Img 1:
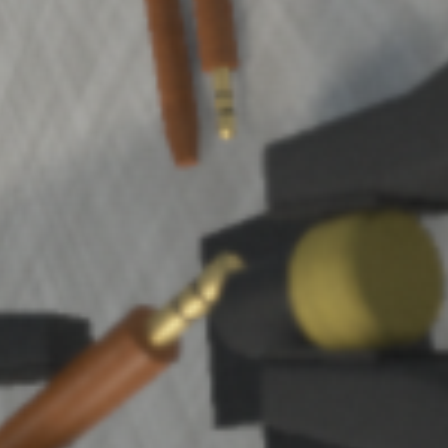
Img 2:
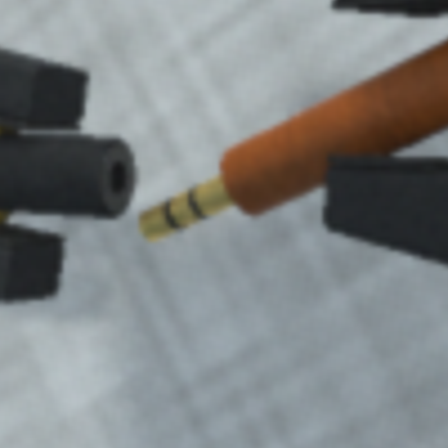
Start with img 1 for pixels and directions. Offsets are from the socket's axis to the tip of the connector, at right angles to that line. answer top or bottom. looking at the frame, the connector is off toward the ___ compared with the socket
top
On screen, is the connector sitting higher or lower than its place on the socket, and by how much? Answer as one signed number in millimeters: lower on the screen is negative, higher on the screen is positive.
+4.8 mm
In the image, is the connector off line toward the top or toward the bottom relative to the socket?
Toward the top
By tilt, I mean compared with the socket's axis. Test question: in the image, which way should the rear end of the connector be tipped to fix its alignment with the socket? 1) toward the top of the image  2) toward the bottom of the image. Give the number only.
1
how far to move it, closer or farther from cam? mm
closer, 2.3 mm
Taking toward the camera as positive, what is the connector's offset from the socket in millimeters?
-2.3 mm
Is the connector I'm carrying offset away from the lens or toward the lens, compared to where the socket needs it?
It's offset away from the lens.
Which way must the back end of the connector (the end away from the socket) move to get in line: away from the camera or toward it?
Away from the camera
